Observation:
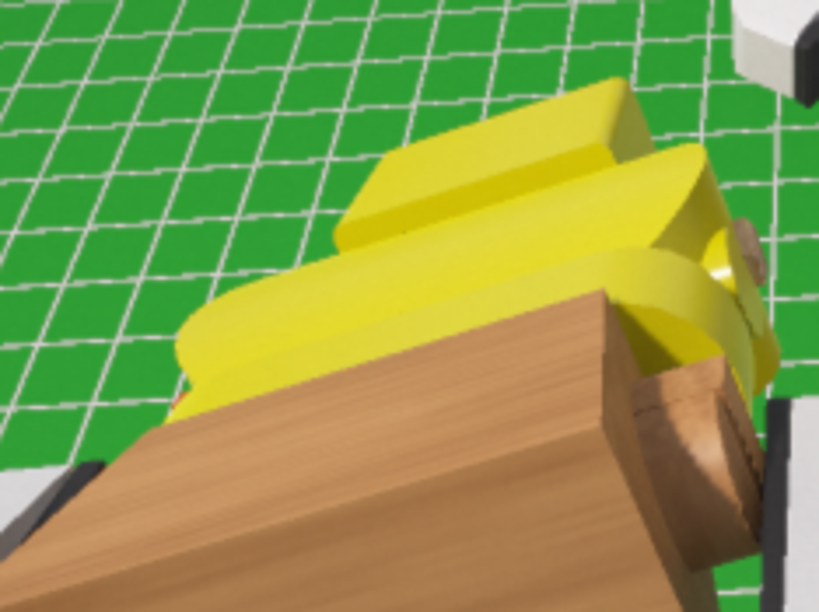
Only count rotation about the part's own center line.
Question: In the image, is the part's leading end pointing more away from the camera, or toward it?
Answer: Away

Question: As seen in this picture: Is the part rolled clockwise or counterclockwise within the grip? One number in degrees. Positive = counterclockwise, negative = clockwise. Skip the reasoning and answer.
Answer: 13
